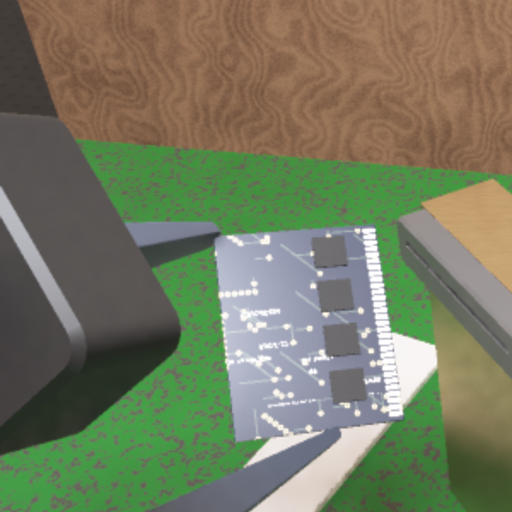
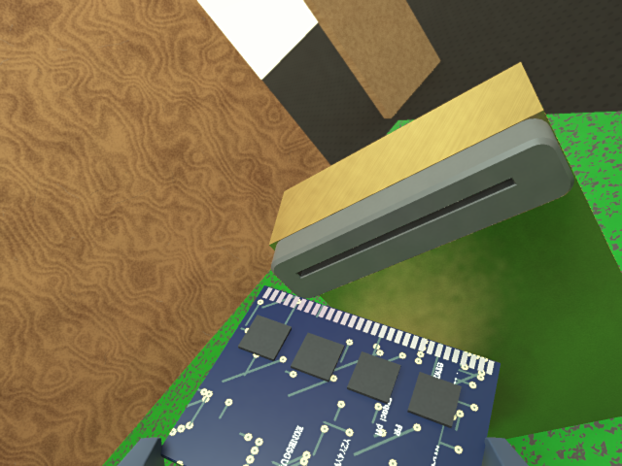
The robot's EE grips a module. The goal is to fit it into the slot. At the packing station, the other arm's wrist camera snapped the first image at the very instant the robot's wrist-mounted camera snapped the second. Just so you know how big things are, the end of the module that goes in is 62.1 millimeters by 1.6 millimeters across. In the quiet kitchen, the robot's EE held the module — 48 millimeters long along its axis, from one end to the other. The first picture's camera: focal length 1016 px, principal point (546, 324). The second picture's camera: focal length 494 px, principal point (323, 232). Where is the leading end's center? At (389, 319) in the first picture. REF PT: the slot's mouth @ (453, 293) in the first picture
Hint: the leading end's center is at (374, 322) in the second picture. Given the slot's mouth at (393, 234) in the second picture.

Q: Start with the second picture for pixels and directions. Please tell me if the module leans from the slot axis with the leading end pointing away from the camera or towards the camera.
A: towards
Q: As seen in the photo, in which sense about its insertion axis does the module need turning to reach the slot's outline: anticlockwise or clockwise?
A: anticlockwise
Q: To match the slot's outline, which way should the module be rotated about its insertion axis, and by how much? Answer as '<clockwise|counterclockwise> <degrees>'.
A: counterclockwise 36
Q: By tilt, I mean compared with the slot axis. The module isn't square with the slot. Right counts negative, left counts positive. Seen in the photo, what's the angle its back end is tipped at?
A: 17°
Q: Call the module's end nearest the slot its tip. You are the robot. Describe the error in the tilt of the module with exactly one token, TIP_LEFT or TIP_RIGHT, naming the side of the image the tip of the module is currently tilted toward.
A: TIP_RIGHT
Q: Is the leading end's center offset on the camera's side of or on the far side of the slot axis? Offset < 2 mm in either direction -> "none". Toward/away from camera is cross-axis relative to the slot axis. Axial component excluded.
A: far side
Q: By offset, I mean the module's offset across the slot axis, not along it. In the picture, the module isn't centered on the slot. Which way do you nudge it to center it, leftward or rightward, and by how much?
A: Rightward, 4 mm
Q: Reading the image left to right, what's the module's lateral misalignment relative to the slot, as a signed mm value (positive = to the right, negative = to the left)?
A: -4 mm
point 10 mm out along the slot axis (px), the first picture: (423, 305)
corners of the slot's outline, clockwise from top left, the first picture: (406, 241), (506, 347), (507, 352), (407, 246)
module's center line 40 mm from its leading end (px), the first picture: (252, 334)
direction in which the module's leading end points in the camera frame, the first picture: [0.95, -0.10, 0.29]
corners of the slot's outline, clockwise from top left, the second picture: (298, 272), (508, 179), (512, 185), (302, 277)
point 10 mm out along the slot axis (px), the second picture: (393, 261)
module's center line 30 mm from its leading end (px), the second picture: (329, 431)
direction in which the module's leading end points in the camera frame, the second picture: [0.39, -0.66, 0.65]
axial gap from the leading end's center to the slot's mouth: 1.6 cm
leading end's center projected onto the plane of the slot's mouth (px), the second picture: (376, 275)
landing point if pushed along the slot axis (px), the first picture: (437, 301)
